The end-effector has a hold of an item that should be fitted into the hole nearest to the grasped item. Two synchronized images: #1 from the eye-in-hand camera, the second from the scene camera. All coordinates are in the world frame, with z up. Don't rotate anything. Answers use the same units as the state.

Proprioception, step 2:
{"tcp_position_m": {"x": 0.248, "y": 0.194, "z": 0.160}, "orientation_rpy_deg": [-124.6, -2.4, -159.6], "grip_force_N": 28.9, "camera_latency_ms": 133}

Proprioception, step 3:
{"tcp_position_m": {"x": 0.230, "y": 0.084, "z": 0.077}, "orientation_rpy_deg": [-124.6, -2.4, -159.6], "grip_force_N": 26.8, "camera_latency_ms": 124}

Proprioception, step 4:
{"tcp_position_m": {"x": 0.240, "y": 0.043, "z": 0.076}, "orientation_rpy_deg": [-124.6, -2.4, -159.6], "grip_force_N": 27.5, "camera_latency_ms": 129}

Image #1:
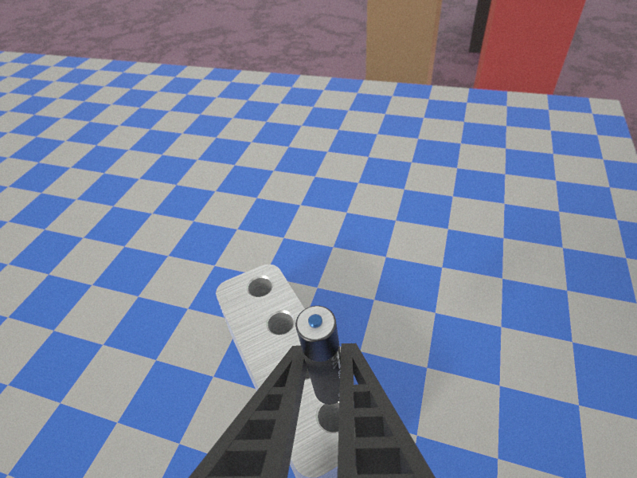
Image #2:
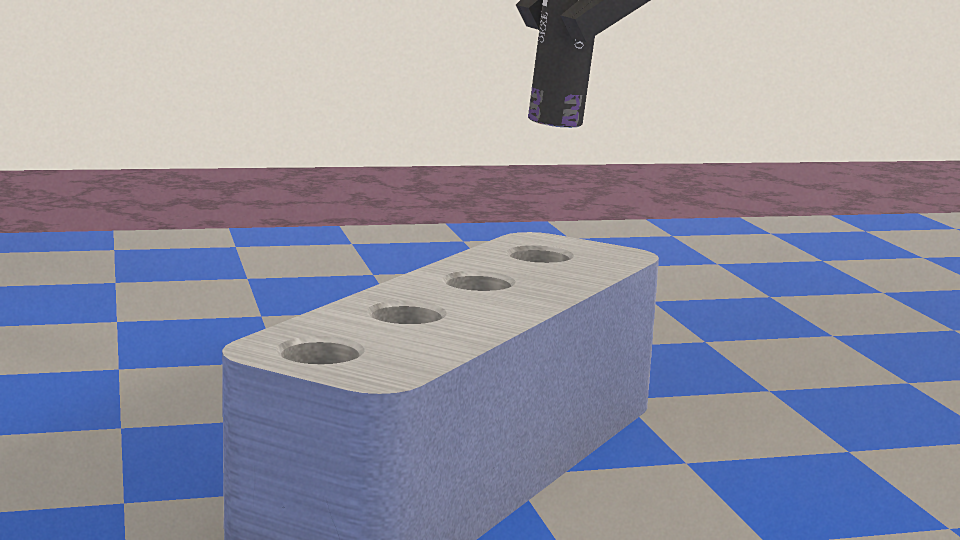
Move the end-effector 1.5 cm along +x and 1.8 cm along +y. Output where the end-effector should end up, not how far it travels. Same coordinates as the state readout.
{"x": 0.255, "y": 0.061, "z": 0.076}
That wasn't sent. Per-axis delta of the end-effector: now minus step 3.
{"x": 0.010, "y": -0.041, "z": -0.001}
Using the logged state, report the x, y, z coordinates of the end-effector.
{"x": 0.240, "y": 0.043, "z": 0.076}
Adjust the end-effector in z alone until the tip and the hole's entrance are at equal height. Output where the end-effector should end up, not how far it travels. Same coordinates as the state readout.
{"x": 0.240, "y": 0.043, "z": 0.050}
